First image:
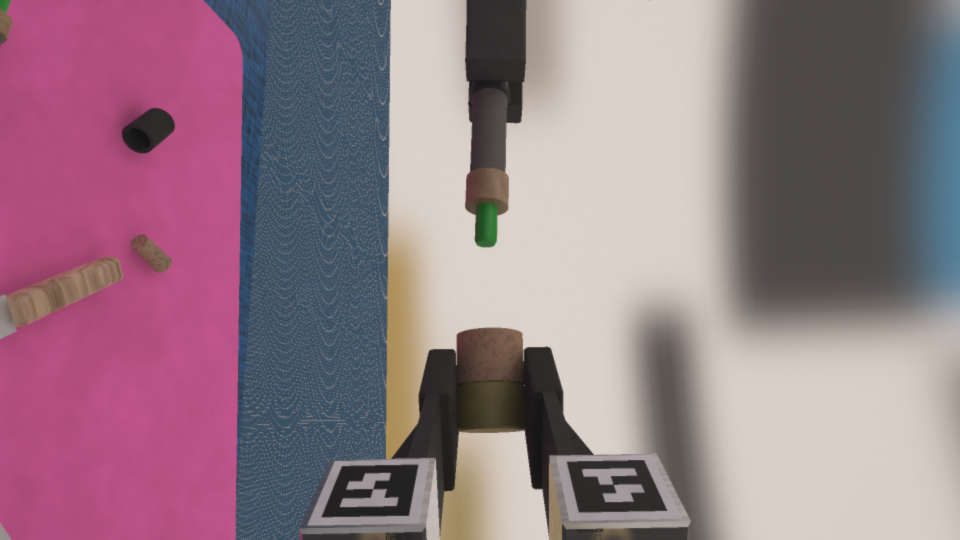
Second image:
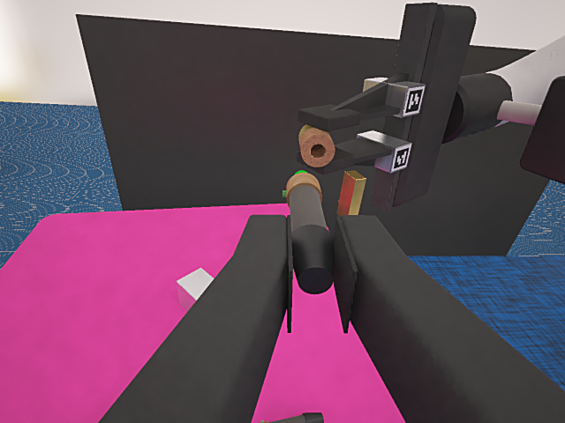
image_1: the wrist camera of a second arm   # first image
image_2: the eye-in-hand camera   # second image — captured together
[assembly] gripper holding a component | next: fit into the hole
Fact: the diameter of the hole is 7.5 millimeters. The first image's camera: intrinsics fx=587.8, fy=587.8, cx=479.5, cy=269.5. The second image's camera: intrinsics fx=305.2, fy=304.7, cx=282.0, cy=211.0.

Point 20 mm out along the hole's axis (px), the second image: [322, 167]
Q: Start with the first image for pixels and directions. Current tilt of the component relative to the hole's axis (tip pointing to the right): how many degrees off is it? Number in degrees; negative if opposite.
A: -3
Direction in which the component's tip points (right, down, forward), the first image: [-0.03, 0.94, -0.34]
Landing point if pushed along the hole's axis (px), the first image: [488, 343]
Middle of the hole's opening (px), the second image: [318, 151]
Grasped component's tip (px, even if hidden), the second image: [301, 176]
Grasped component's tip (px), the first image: [485, 244]
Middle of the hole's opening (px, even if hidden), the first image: [489, 335]
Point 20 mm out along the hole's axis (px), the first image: [487, 262]
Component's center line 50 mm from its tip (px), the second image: [310, 243]
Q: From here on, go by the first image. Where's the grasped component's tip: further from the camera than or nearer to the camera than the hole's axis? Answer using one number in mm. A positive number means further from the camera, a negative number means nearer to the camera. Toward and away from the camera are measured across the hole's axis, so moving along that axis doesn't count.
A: +10.3
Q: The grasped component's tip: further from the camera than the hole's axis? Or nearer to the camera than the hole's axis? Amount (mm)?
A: Further, 10.3 mm
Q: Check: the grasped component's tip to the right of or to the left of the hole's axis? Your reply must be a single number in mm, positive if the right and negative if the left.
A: -0.4
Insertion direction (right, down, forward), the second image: [-0.01, -0.52, 0.85]
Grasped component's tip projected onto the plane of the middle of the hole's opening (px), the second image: [297, 152]
